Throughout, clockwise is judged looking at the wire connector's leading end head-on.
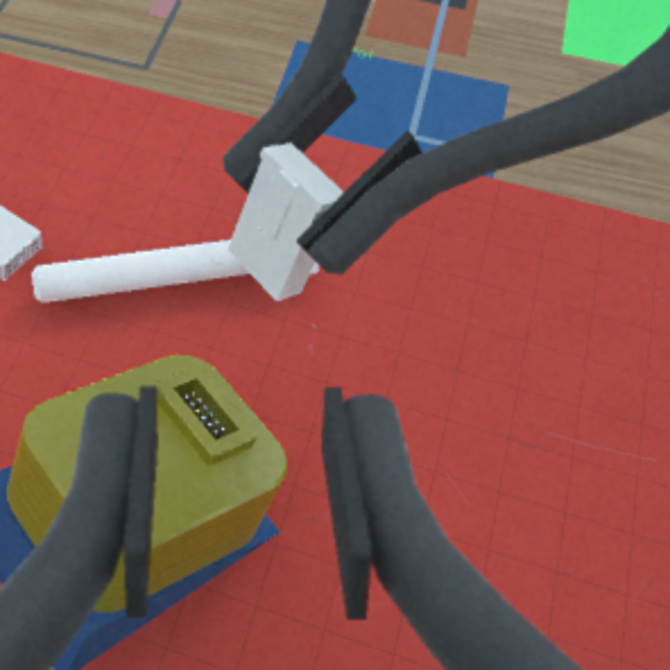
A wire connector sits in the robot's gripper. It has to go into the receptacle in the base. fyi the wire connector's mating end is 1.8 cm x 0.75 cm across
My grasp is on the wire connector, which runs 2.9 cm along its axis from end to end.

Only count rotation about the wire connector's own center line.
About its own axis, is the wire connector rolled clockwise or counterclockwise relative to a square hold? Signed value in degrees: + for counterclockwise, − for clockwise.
0
